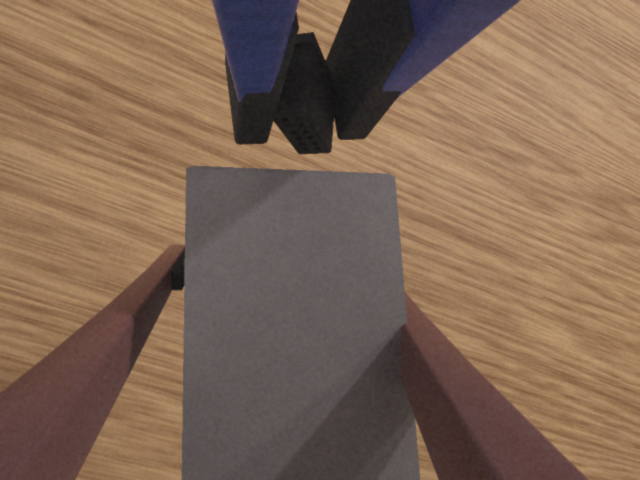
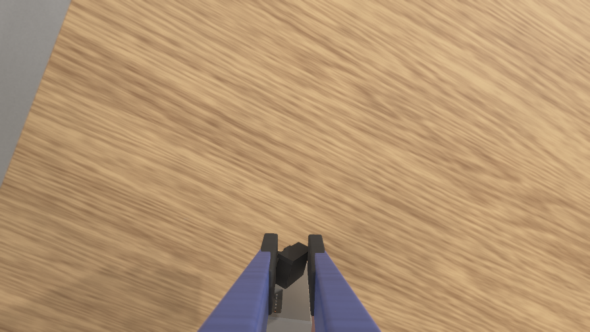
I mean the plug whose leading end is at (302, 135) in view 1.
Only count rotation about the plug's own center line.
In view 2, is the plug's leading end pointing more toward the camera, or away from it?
Away

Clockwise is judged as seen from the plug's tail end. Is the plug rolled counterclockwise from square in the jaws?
No

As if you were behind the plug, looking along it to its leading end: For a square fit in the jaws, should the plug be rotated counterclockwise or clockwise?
Counterclockwise

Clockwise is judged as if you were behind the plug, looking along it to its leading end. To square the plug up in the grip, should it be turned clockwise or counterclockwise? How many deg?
Counterclockwise, 29°
